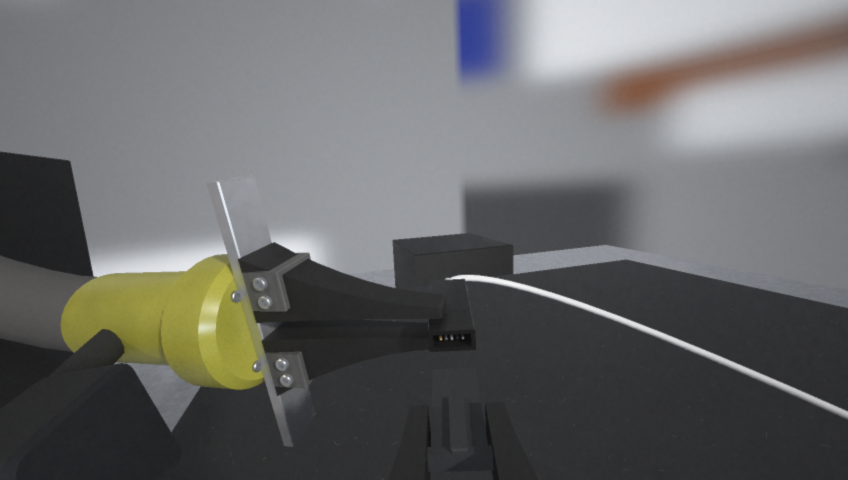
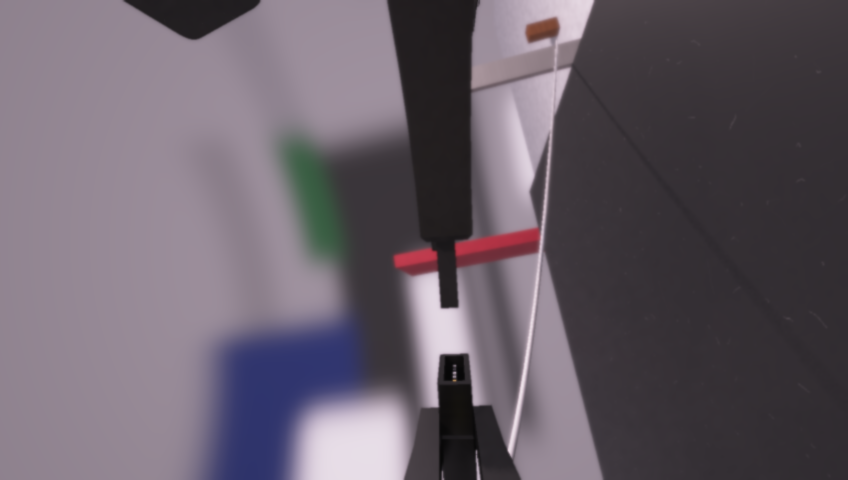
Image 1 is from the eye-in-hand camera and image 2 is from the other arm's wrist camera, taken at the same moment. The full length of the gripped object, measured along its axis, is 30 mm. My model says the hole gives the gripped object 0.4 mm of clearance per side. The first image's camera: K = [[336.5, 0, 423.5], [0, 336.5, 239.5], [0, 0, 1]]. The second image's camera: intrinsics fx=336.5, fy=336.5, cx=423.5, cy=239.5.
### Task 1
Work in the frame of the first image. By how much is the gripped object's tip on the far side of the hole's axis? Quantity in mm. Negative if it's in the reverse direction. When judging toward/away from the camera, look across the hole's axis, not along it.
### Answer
0.0
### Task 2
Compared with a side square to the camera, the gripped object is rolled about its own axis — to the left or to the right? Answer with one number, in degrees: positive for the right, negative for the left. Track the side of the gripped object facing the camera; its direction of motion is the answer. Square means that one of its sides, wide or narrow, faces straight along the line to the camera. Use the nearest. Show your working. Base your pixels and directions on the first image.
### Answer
Across its tip, its midline runs from [433, 374] to [475, 373]
Square to the camera, that would run from [433, 374] to [475, 373]
So it's rolled about 0°
Answer: 0
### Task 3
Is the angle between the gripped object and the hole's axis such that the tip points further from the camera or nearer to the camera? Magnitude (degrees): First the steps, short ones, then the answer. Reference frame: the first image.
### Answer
If it were straight, the gripped object would be seen about 39° from end-on
It's seen about 39° from end-on
Its rear end leans 39 - 39 = 0°
Answer: 0°
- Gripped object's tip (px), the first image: [454, 374]
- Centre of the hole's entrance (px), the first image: [451, 340]
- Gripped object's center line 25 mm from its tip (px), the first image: [459, 444]
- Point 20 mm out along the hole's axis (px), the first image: [454, 379]
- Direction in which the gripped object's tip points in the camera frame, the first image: [0.04, -0.29, 0.96]
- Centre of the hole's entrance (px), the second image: [454, 367]
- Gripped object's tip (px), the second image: [450, 301]
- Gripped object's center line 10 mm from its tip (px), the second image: [447, 262]
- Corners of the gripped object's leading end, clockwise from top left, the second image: [442, 295], [458, 294], [459, 308], [440, 309]
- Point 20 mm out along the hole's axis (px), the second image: [449, 292]
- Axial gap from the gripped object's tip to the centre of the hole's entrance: 17.6 mm
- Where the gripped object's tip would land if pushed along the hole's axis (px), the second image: [454, 367]
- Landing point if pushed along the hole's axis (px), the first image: [451, 340]
